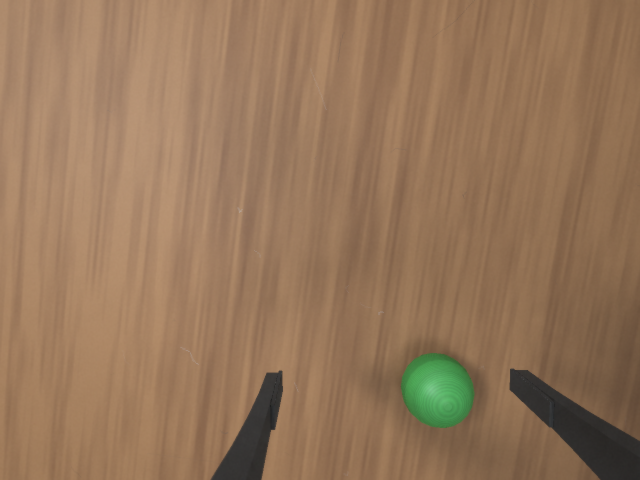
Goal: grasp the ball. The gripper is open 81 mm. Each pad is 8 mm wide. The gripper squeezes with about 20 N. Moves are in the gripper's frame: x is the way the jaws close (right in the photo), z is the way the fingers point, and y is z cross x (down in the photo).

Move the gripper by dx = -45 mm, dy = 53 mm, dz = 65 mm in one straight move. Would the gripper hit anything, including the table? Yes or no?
Yes
